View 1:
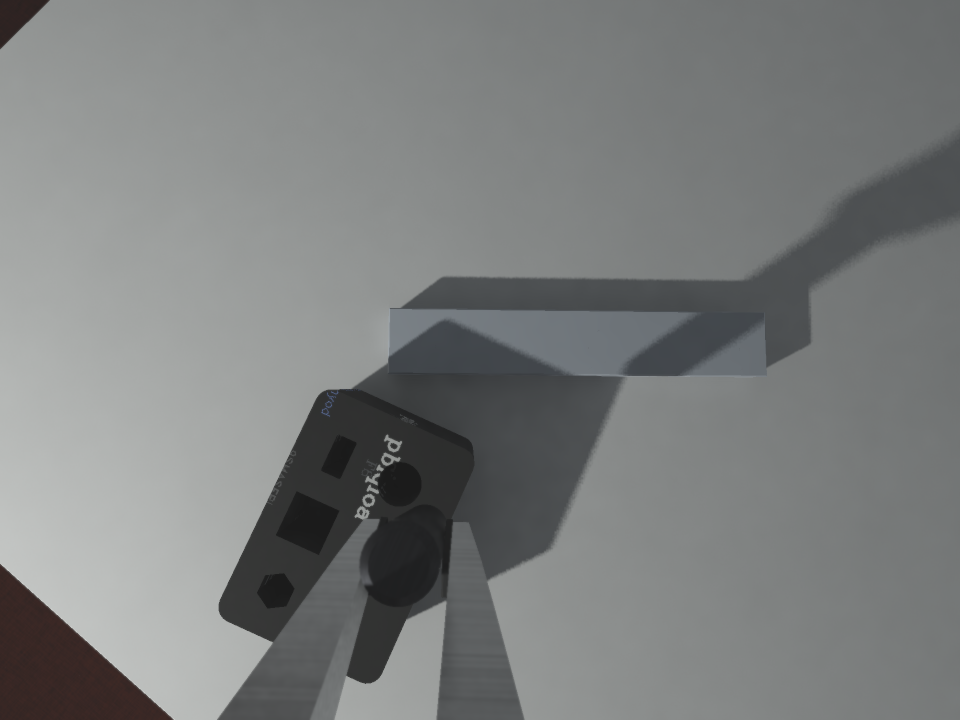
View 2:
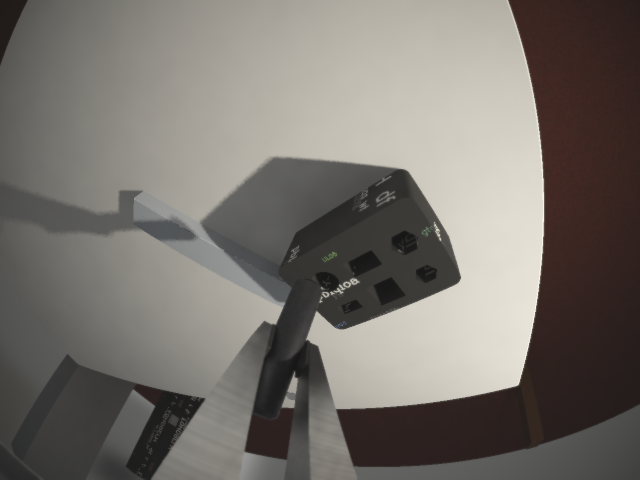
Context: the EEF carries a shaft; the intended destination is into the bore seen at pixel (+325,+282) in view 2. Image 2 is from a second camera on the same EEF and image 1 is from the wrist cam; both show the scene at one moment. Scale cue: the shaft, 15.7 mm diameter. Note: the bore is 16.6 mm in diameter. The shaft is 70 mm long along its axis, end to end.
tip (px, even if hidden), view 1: (424, 528)
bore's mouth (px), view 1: (399, 484)
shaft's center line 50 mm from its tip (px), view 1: (409, 549)
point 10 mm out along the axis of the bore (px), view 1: (395, 490)
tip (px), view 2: (309, 285)
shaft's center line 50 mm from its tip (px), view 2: (274, 374)
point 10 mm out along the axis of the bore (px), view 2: (322, 294)
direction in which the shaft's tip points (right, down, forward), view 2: [0.27, -0.67, 0.69]
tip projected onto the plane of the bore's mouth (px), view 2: (316, 262)
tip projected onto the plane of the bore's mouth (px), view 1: (429, 513)

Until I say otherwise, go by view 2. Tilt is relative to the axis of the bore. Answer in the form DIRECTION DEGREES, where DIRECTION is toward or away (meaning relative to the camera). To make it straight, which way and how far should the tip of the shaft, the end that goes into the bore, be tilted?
away 10.8

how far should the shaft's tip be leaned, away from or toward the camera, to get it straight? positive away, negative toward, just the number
+10.8°

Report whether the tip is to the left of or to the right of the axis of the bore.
left

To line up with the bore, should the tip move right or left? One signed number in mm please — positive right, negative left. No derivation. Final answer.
8

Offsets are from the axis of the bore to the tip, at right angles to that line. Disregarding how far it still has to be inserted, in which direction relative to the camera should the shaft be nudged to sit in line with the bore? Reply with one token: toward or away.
away

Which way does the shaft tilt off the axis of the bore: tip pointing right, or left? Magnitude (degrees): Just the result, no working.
right, 3.7°

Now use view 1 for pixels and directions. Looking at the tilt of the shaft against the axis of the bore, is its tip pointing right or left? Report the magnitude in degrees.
left, 0.9°

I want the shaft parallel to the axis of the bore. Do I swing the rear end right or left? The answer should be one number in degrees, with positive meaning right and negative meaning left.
-0.9
